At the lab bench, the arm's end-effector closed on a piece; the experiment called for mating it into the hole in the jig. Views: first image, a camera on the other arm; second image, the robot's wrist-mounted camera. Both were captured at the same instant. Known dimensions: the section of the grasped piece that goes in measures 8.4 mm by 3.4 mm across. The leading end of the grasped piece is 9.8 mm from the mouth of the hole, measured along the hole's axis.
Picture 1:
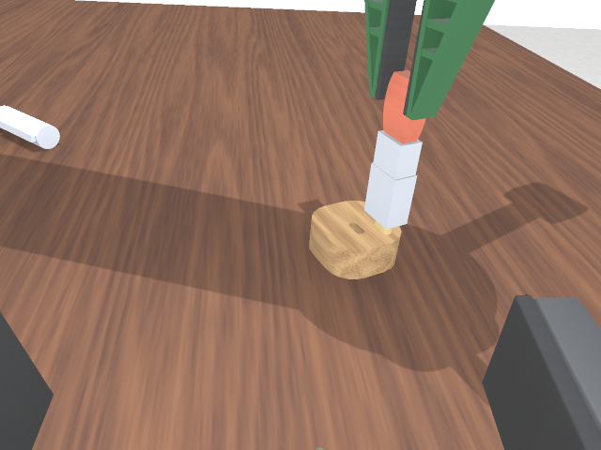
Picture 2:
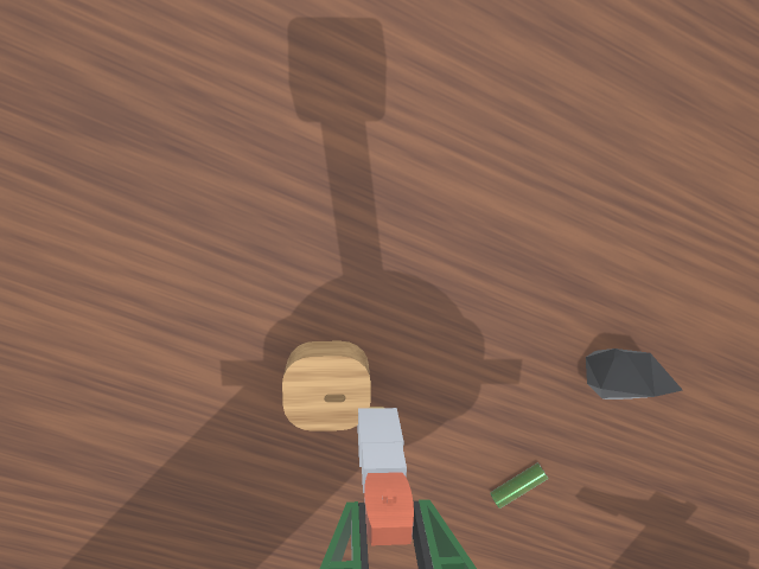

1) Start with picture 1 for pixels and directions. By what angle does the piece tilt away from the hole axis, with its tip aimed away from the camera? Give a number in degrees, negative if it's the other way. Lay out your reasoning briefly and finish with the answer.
Tip at (382, 228)
30 mm back along its center line: (396, 157)
If it were straight, that would be at (396, 157)
The difference has a component of 0.0 px toward the camera
At about 1.23 px/mm, that's 0.0 / 1.23 = 0.0 mm
Its back end leans asin(0.0 / 30) = 0° that way
=> 0

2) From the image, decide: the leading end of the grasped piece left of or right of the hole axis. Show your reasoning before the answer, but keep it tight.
Tip at (382, 228), hole at (356, 228)
Gap along the axis ≈ 9.8 mm
Pushed straight in, it lands at (379, 249)
Its miss has a component of 25.4 px right
Scale that way ≈ 2.5 px/mm
Offset = 25.4 / 2.5 = 10.2 mm
=> Right

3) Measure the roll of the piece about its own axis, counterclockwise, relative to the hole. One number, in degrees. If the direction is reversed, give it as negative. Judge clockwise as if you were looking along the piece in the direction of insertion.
-1

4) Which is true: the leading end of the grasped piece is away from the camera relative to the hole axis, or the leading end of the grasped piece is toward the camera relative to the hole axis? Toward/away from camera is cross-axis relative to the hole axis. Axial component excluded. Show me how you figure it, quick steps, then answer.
Picture 1: tip at (382, 228), hole at (356, 228)
Picture 2: tip at (376, 411), hole at (334, 398)
Let g be the gap along the axis, d the offset away from picture 1's camera, and s the offset to the right in picture 1
s ≈ 10.2 mm
In picture 1 it looks 1.2 mm out along the axis: 0.83 g + 0.55 d - 0.02 s = 1.2
In picture 2 it looks 4.6 mm out along the axis: 0.51 g - 0.53 d - 0.68 s = 4.6
Solving: g = 9.8 mm, d = -12.3 mm
=> Toward

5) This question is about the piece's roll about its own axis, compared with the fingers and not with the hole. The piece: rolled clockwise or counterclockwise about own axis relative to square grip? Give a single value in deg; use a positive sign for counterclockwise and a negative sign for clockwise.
0
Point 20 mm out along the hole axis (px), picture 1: (363, 186)
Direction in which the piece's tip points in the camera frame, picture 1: [-0.06, 0.83, 0.56]
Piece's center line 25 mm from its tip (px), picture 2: (381, 453)
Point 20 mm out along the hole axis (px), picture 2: (333, 427)
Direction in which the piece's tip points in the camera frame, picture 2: [-0.08, -0.29, 0.96]
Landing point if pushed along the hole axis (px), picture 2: (374, 397)

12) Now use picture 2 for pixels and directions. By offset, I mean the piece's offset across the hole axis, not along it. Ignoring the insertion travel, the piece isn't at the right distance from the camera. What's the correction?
Bring it closer to the camera.

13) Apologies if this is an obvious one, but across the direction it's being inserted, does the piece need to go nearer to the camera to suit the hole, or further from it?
nearer
